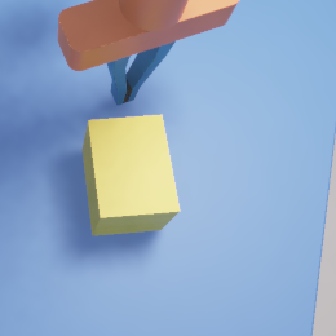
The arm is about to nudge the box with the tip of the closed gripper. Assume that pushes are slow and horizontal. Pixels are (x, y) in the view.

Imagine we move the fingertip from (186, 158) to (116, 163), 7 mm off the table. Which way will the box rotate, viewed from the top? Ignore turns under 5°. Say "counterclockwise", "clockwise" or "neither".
counterclockwise
